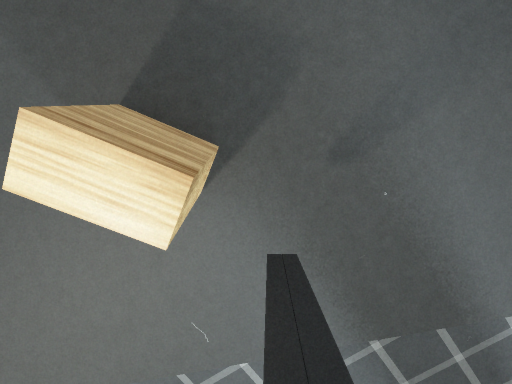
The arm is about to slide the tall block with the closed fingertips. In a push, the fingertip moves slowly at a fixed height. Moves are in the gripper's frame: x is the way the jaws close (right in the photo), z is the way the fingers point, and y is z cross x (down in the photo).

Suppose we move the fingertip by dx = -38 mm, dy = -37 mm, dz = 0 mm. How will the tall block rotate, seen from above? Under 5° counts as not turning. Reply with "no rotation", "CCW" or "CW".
CCW
